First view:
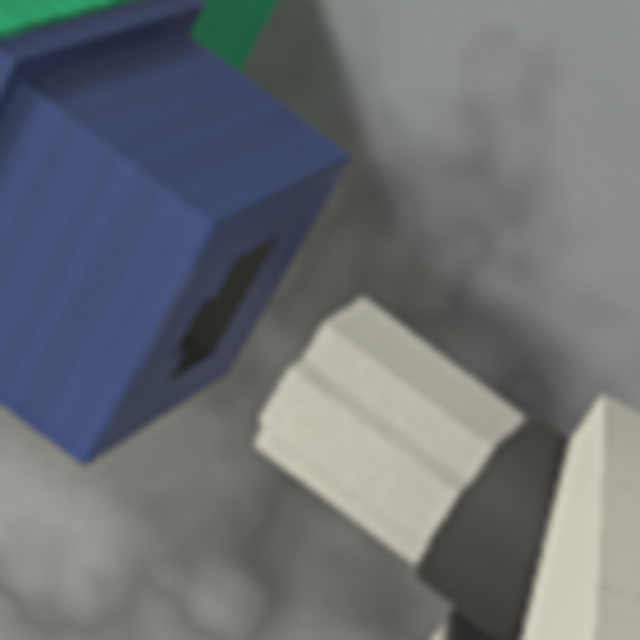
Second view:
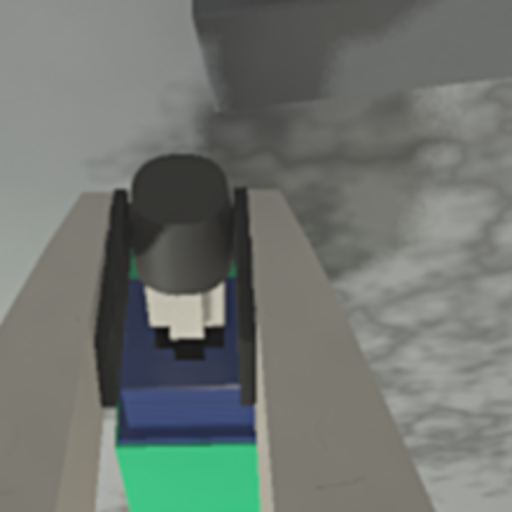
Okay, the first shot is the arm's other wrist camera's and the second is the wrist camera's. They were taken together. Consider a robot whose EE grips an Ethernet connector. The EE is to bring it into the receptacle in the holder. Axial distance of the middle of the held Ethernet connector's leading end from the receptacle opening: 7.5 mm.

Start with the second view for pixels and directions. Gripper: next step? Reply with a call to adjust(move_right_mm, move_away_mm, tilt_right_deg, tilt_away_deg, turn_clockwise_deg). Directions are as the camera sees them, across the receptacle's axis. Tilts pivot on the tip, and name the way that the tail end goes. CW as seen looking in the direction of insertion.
adjust(0.1, 0.0, 0, 0, 0)
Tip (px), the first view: (307, 369)
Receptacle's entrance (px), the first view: (223, 308)
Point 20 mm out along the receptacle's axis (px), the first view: (444, 472)
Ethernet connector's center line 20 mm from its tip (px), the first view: (527, 534)
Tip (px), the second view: (187, 308)
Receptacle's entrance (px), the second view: (189, 330)
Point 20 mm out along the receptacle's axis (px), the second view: (185, 267)
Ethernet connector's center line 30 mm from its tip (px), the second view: (180, 201)
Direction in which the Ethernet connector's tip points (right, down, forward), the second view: [0.01, 0.58, 0.82]
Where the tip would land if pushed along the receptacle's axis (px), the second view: (188, 330)
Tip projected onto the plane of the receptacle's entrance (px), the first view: (224, 308)
